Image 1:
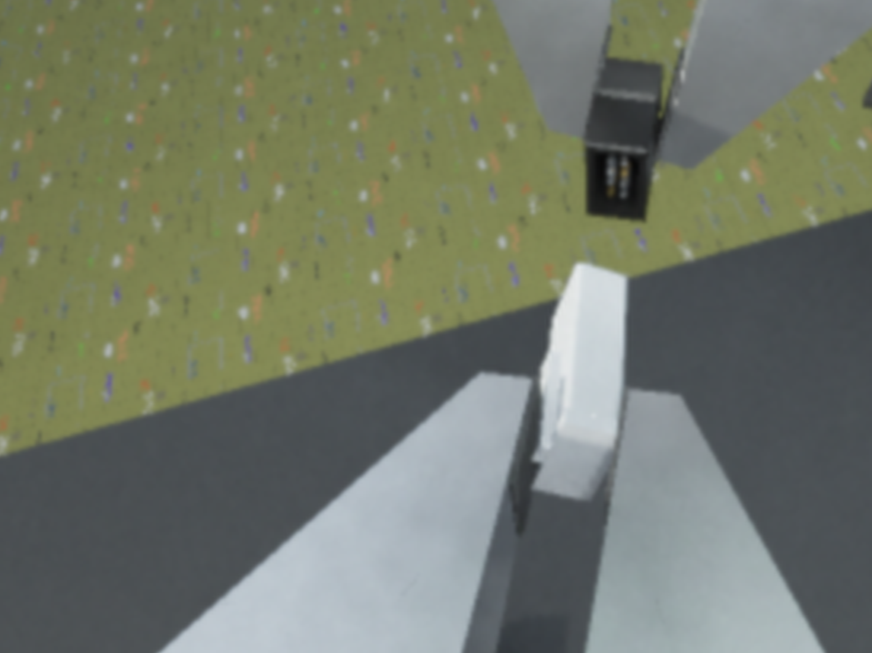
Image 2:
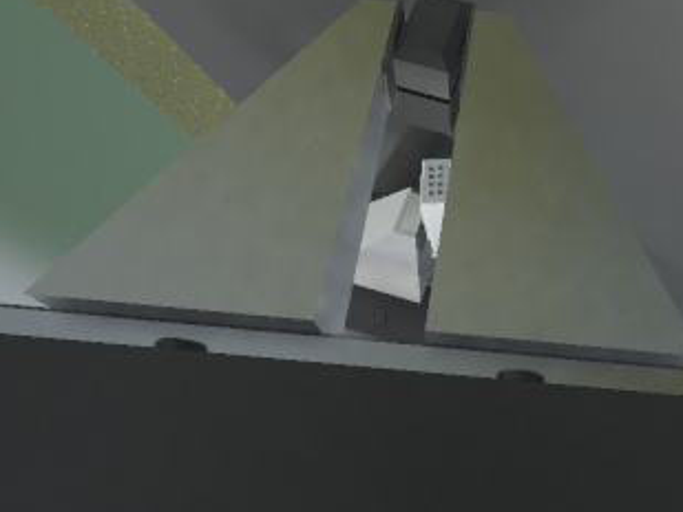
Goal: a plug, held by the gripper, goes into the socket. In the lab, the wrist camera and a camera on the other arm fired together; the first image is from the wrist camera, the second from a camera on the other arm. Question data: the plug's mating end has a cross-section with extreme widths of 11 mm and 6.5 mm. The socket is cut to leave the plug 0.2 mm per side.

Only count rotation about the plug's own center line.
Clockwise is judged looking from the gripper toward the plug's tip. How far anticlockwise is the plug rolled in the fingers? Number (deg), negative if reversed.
-19
